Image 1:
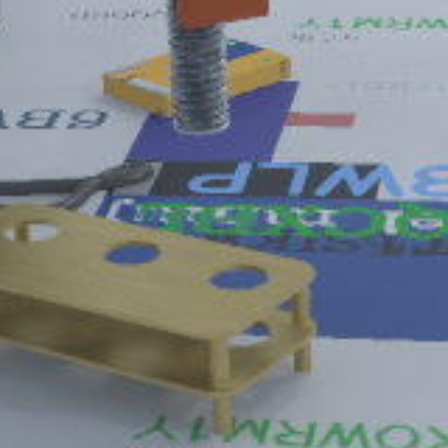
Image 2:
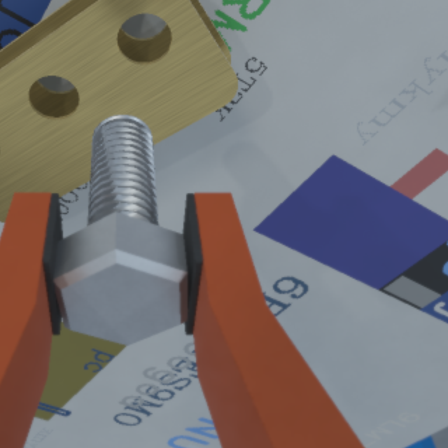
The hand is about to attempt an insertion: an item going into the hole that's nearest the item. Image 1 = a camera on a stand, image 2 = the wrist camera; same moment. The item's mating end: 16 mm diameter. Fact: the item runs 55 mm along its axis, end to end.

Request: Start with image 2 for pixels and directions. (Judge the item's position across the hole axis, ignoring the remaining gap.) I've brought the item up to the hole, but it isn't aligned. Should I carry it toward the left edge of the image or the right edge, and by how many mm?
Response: The right edge, 6.9 mm
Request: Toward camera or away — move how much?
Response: 5.8 mm toward the camera.
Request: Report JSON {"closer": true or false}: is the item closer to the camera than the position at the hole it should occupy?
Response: {"closer": false}
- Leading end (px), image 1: (201, 125)
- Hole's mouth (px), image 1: (238, 277)
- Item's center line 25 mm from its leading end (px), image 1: (196, 38)
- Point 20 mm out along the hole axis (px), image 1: (235, 210)
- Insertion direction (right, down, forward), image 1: [0.07, 0.95, 0.31]
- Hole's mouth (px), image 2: (144, 40)
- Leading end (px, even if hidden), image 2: (122, 138)
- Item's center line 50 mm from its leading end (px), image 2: (122, 287)
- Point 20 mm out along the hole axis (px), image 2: (146, 72)
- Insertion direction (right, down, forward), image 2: [0.00, -0.68, 0.73]
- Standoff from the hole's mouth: 43.5 mm
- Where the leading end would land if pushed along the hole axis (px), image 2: (122, 58)
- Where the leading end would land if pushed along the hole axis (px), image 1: (209, 272)
